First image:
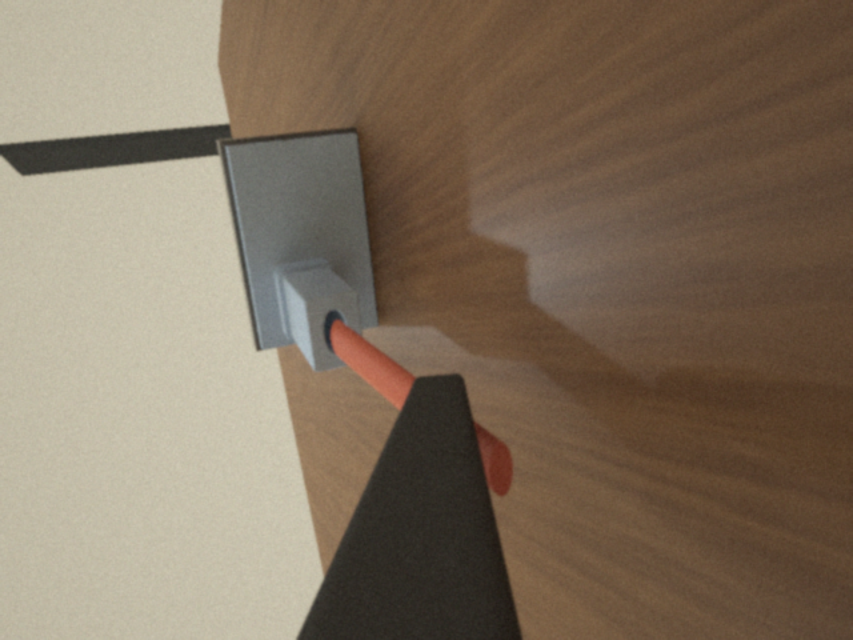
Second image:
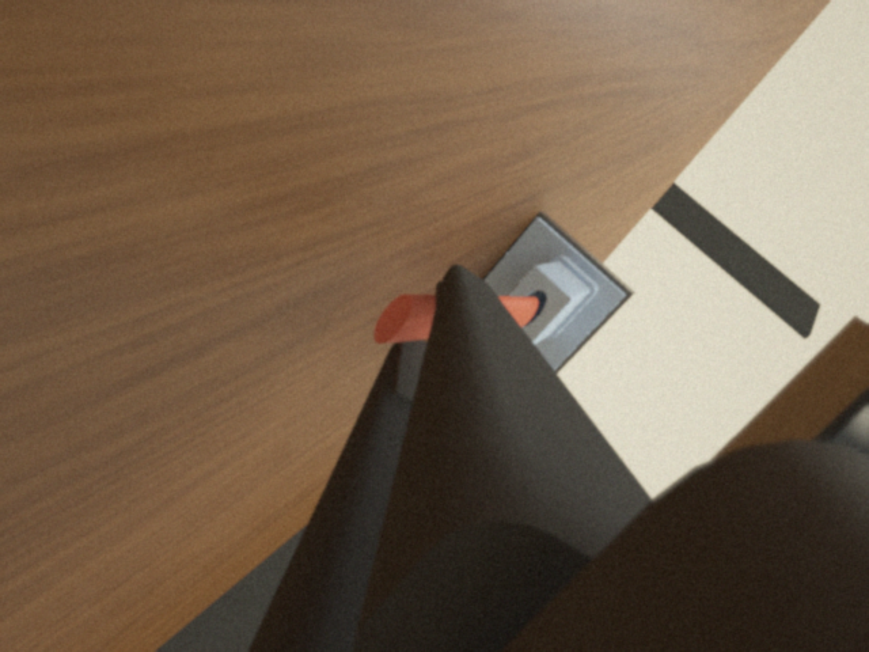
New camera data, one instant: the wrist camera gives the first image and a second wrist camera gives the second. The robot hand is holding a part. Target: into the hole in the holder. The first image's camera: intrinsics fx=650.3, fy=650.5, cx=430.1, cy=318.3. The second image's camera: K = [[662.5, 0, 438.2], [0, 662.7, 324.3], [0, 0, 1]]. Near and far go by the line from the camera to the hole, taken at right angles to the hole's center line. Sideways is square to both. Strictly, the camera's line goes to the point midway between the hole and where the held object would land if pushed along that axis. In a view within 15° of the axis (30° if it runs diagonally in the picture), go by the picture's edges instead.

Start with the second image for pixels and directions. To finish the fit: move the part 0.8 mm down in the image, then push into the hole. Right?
No. That move goes the wrong way. Swing the part's rear end 6.8° down in the image, pivoting on its tip. Turn it 3.3° clockwise, as seen from its rear end. Shift the part 0.8 mm up in the image. Then slide it straight in.
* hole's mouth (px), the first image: (336, 332)
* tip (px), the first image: (340, 339)
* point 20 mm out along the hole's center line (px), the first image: (351, 350)
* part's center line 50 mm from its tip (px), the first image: (408, 394)
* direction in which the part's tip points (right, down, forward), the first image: [-0.49, -0.28, 0.83]
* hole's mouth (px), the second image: (529, 308)
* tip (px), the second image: (524, 313)
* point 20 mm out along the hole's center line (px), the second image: (514, 315)
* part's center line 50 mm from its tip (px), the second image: (468, 315)
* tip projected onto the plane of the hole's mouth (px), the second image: (530, 310)
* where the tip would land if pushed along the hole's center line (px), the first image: (333, 331)
